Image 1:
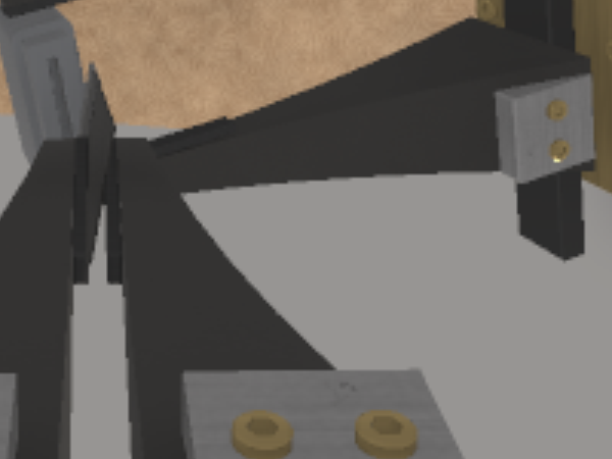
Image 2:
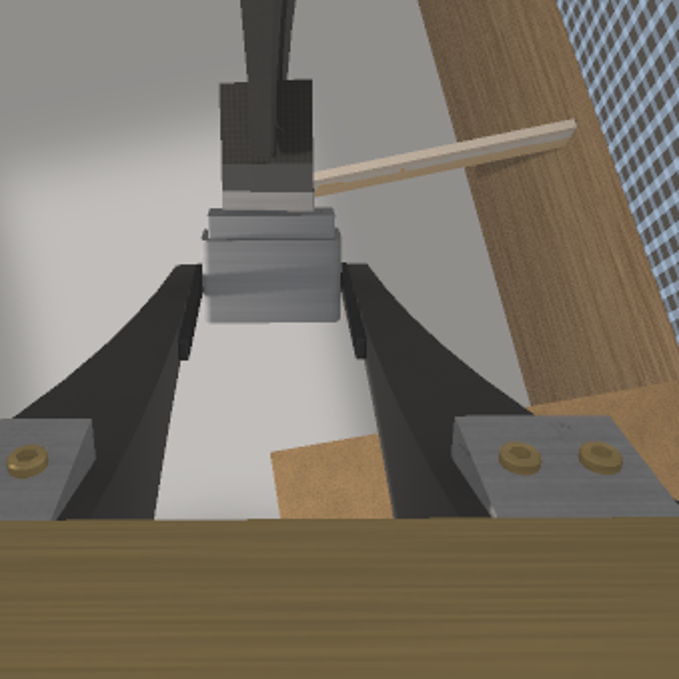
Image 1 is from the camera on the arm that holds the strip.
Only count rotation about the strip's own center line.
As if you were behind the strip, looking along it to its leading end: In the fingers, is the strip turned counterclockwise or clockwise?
Clockwise
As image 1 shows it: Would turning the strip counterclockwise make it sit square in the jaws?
Yes
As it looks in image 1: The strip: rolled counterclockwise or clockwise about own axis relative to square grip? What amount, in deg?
Clockwise, 10.1°
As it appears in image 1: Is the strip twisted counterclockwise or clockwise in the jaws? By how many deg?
Clockwise, 10.1°
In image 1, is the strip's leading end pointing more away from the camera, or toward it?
Away
